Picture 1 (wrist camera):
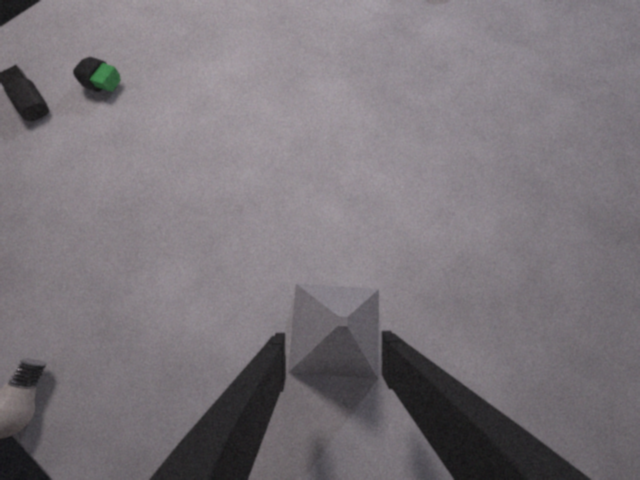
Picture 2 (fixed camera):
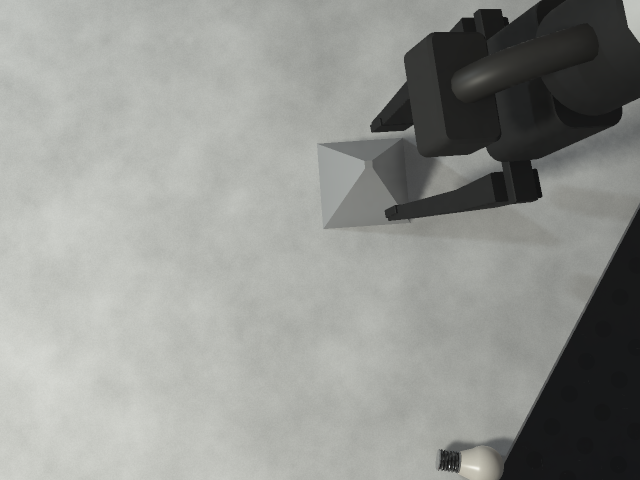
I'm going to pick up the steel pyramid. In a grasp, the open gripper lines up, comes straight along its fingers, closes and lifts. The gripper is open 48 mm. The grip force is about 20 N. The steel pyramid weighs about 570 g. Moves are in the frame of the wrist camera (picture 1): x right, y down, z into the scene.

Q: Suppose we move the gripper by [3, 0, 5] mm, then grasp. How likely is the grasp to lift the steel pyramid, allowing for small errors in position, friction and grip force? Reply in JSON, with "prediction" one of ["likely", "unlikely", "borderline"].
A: {"prediction": "unlikely"}
